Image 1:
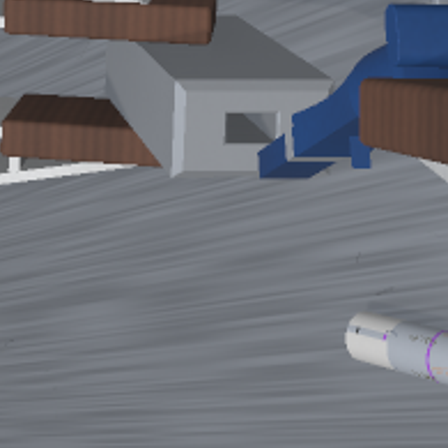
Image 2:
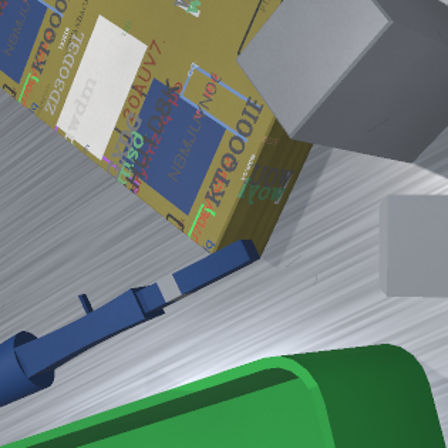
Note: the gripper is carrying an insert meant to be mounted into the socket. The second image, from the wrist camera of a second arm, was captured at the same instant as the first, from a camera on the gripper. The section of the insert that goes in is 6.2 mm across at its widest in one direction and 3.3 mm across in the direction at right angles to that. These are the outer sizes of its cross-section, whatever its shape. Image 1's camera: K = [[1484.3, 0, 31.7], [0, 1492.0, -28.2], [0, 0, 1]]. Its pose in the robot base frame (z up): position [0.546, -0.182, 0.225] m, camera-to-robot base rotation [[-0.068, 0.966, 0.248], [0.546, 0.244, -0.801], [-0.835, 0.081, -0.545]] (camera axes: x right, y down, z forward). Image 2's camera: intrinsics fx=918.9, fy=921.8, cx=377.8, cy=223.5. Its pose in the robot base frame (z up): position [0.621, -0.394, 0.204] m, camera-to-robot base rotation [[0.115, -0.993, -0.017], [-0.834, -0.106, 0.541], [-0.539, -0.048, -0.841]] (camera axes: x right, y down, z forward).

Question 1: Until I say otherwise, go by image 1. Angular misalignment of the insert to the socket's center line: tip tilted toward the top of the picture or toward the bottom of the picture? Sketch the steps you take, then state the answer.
Tip at [282, 166]
50 mm back along its center line: [445, 60]
If it were straight, that would be at [444, 316]
The difference has a component of 238.9 px toward the top of the picture
At about 10.63 px/mm, that's 238.9 / 10.63 = 22.5 mm
Its rear end leans asin(22.5 / 50) = 27° that way, so its tip points toward the bottom of the picture
Final answer: Down
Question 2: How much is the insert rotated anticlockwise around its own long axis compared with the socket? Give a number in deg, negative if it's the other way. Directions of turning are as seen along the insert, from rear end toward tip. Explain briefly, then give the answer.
Across its tip, its midline runs from [281, 152] to [283, 179]
Matched to the socket, that would run from [280, 152] to [283, 179]
So it's rolled about 1° clockwise
Final answer: -1
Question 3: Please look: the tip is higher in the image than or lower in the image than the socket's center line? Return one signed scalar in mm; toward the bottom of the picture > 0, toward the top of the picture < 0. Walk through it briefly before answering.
Tip at [282, 166], socket at [252, 128]
Gap along the axis ≈ 19.8 mm
Pushed straight in, it lands at [239, 126]
Its miss has a component of 2.7 px toward the top of the picture
Scale that way ≈ 7.14 px/mm
Offset = 2.7 / 7.14 = 0.4 mm
Final answer: -0.4
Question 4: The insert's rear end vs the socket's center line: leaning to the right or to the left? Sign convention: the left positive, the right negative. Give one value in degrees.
-2
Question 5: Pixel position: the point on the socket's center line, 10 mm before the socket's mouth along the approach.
[273, 147]
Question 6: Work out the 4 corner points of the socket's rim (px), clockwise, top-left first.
[227, 113], [278, 113], [276, 143], [226, 143]
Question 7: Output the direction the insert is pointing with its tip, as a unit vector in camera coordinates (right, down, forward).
[-0.14, 0.32, 0.94]
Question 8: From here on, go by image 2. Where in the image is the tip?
[250, 249]
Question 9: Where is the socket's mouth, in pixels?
[386, 247]
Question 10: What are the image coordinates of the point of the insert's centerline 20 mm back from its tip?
[133, 308]
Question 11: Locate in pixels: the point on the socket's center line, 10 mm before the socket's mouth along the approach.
[319, 247]
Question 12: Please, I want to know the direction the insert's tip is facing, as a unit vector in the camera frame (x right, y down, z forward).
[0.89, -0.45, -0.11]
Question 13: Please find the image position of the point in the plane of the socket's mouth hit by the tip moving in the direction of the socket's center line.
[385, 250]
